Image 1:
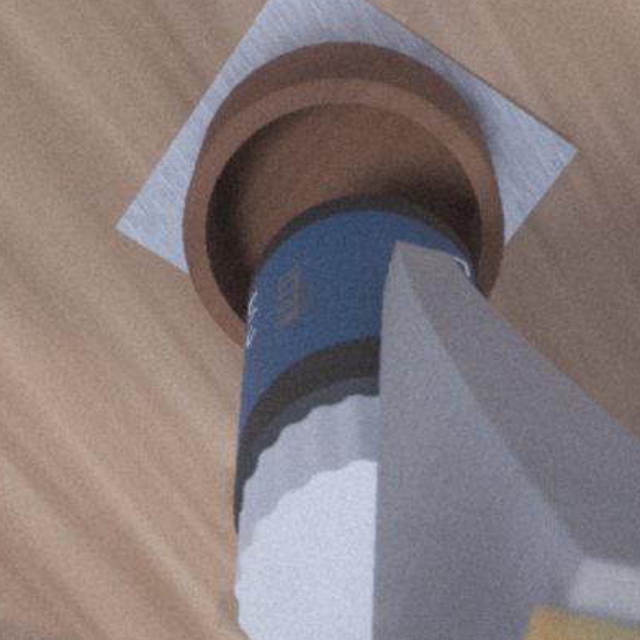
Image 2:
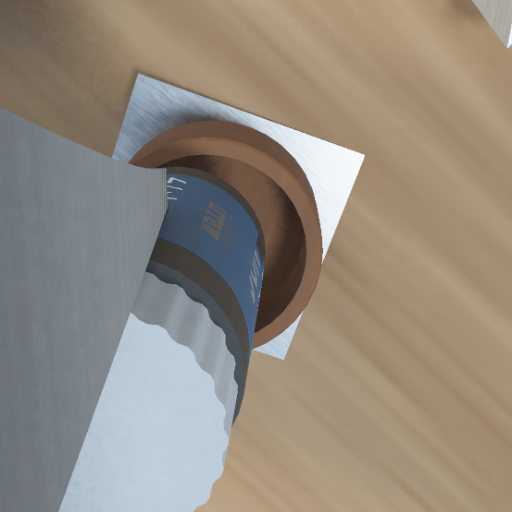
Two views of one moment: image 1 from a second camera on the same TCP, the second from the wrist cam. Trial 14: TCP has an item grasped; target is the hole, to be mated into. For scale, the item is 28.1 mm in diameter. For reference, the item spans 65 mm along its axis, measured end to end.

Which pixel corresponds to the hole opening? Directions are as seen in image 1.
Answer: (344, 237)
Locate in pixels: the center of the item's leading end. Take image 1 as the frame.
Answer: (364, 297)
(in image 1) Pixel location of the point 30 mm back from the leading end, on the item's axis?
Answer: (374, 409)
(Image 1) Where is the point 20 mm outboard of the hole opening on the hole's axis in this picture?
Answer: (342, 298)
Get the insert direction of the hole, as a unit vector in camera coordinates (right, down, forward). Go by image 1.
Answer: [-0.03, -0.42, 0.90]
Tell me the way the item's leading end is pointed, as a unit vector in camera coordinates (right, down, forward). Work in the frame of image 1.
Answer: [-0.07, -0.44, 0.90]
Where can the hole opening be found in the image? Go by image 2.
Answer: (207, 252)
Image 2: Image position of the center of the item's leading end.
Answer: (181, 247)
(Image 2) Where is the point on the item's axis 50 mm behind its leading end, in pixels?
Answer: (121, 371)
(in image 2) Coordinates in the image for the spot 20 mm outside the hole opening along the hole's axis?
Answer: (198, 289)
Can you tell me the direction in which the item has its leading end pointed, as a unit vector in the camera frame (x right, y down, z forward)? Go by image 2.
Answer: [0.03, -0.30, 0.95]
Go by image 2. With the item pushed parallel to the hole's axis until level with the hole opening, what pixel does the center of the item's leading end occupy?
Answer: (186, 232)
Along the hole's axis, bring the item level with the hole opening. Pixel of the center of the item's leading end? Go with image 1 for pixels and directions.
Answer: (364, 270)
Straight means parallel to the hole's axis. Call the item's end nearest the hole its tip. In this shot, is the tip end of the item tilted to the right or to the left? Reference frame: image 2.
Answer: It's tilted to the right.
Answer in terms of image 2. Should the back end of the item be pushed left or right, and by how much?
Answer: Right, 2°
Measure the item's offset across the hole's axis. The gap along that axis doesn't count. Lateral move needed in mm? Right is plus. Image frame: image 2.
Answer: 4 mm
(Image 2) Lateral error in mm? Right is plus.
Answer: -4 mm
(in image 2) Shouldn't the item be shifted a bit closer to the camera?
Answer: No
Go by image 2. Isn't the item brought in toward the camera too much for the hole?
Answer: Yes
